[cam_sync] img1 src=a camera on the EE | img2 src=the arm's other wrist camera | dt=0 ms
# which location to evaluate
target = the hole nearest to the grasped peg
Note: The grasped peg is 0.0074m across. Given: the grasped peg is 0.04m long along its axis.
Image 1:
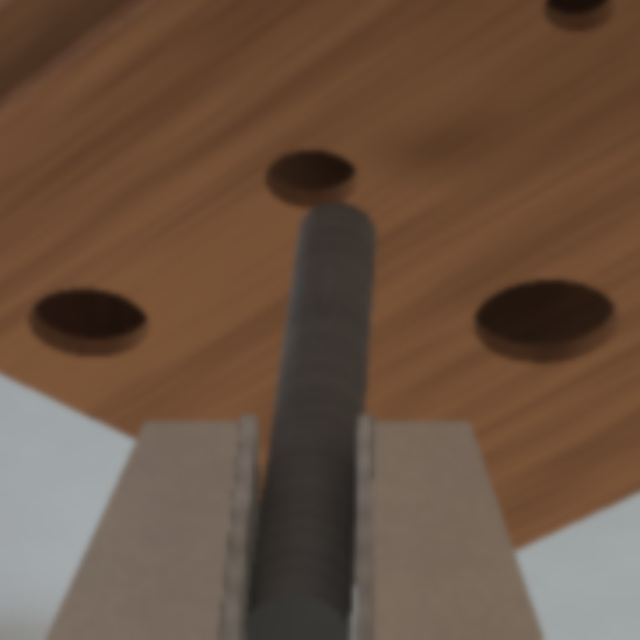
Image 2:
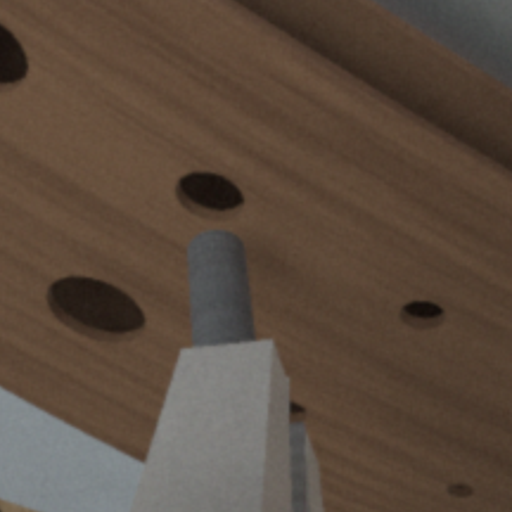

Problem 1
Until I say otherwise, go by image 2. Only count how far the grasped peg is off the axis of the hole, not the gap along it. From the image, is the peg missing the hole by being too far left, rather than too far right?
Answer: No
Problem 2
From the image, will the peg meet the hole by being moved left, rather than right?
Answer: Yes
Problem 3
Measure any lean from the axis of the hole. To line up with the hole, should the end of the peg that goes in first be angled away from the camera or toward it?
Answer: toward
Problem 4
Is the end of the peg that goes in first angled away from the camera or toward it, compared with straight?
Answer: away
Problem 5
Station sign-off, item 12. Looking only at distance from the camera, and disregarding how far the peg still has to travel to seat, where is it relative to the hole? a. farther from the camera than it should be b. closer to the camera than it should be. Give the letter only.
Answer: a
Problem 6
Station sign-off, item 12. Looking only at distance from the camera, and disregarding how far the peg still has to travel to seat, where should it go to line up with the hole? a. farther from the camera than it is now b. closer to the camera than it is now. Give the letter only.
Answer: b
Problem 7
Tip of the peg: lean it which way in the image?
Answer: Right
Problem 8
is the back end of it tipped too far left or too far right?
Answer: right
